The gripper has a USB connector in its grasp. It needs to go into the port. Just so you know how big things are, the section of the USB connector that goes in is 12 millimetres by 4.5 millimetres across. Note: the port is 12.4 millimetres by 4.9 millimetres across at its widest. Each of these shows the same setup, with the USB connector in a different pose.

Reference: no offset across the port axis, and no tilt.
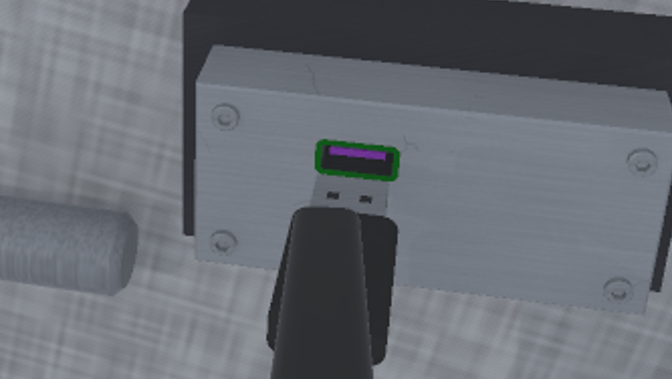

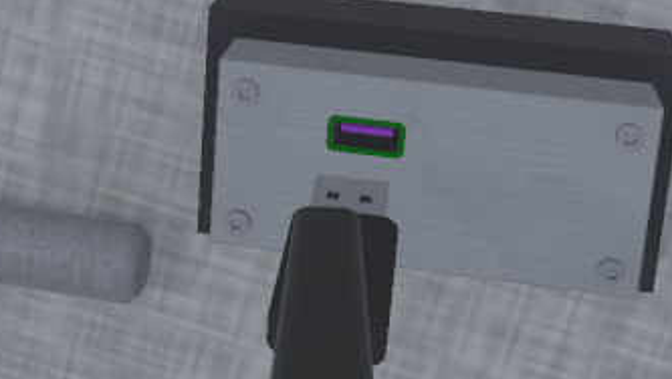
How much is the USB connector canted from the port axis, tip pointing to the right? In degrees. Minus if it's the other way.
-3.0
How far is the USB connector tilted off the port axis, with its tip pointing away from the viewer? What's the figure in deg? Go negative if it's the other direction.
-9.9
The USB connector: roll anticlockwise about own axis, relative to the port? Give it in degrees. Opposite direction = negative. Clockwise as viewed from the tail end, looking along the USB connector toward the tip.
0.0
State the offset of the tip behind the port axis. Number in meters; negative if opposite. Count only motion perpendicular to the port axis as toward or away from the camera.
0.000
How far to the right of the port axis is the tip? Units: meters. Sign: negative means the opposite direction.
0.000
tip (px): [352, 188]
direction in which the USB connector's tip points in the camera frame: [0.13, -0.37, 0.92]

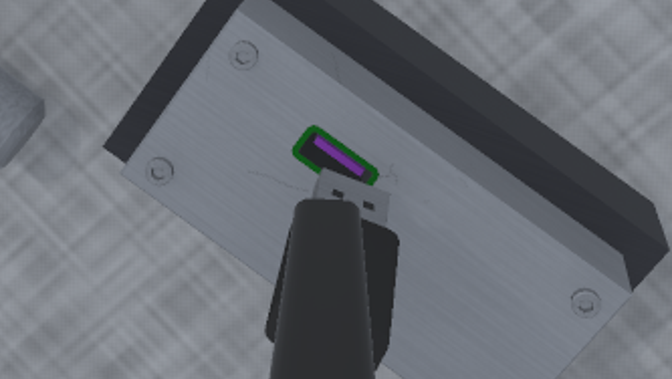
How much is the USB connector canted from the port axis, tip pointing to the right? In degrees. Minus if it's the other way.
-3.6
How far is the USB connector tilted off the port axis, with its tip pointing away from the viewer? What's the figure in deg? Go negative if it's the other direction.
-9.2
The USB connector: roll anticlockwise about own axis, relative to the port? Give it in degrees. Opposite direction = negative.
13.6
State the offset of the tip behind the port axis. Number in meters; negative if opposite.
0.002
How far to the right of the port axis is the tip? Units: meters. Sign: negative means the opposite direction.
0.004
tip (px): [352, 190]
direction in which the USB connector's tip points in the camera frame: [0.13, -0.37, 0.92]

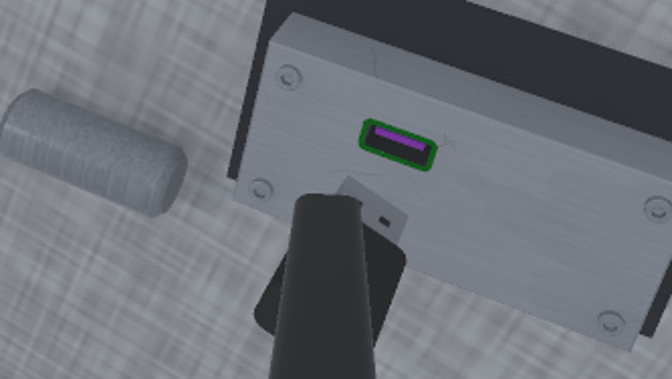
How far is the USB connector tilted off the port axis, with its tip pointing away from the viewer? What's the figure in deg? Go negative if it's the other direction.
2.5
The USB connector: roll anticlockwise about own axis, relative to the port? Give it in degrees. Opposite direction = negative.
-16.0
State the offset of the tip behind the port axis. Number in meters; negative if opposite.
-0.003
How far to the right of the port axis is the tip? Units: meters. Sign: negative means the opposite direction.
0.000
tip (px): [372, 204]
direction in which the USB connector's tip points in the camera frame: [0.28, -0.28, 0.92]

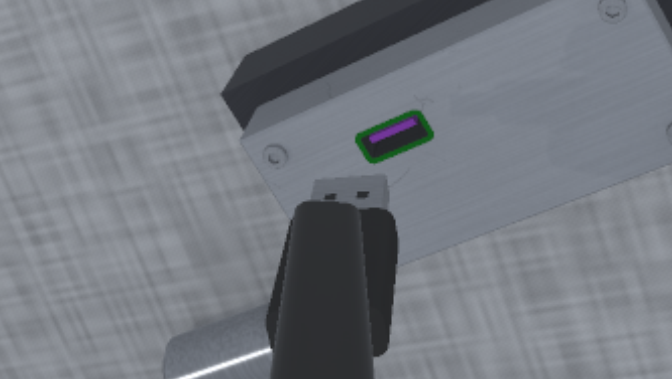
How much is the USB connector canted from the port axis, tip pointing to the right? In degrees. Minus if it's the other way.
-5.0
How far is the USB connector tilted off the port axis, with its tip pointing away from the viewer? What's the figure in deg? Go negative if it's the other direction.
-1.1
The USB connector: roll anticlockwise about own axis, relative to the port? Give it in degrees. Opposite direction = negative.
-21.5
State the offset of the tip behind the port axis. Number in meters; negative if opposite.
-0.004
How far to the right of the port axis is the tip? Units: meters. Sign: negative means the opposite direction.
-0.004
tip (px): [352, 187]
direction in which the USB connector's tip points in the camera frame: [0.13, -0.37, 0.92]

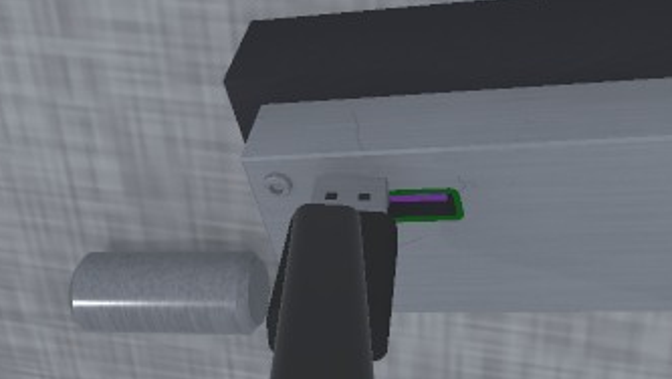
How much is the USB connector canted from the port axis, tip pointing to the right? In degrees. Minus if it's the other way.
-3.5
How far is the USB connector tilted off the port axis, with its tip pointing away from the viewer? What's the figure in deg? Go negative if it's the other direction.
9.5
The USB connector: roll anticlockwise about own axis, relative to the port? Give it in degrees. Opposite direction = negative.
-9.0
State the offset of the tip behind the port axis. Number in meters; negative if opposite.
-0.001
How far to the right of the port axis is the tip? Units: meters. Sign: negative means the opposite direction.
-0.011
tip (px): [352, 187]
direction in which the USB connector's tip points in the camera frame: [0.13, -0.37, 0.92]

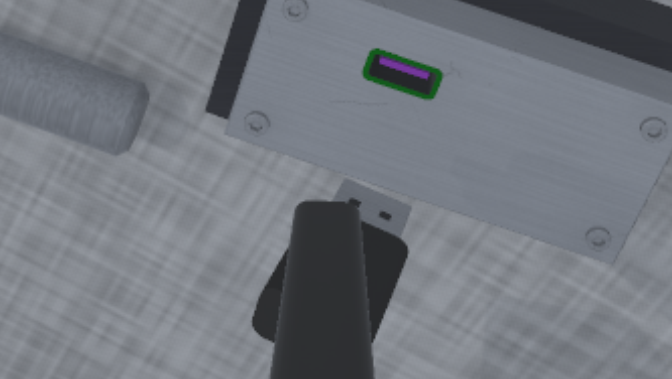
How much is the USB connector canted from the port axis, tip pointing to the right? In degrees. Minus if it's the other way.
10.4
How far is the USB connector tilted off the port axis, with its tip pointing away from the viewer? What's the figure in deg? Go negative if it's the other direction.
2.8
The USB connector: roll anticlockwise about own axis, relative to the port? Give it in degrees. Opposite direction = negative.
1.7
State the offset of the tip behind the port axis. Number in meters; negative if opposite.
0.007
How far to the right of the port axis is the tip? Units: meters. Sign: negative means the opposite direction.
-0.002
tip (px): [374, 202]
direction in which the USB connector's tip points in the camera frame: [0.30, -0.29, 0.91]

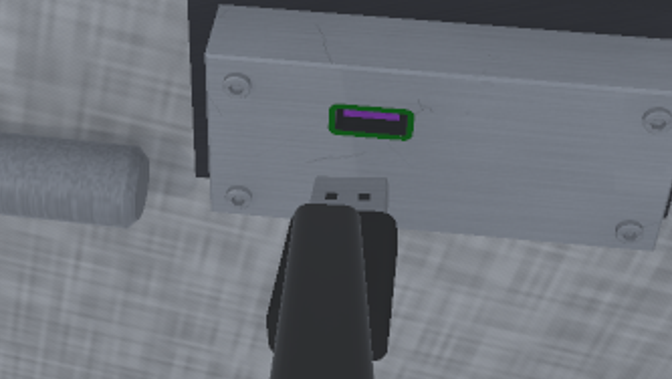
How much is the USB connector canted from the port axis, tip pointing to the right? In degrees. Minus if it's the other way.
2.4
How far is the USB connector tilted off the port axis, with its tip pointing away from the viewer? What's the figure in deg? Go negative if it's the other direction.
10.3
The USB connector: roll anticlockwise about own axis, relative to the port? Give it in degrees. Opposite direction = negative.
6.7
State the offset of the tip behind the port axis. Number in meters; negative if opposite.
0.005
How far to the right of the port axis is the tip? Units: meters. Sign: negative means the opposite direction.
-0.002
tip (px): [352, 187]
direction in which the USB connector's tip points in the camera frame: [0.13, -0.37, 0.92]
